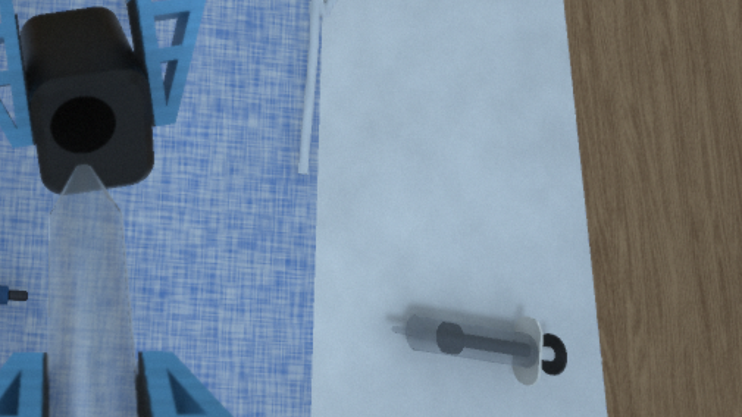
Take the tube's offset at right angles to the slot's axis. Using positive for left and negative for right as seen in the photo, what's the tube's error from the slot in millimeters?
+2 mm

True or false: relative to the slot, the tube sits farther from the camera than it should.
False

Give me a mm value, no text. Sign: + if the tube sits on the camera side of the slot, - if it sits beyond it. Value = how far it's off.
1

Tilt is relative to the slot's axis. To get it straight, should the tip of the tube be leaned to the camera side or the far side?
Lean it 12° to the far side.

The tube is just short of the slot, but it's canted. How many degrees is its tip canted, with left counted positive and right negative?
-9°

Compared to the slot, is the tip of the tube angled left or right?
Right.
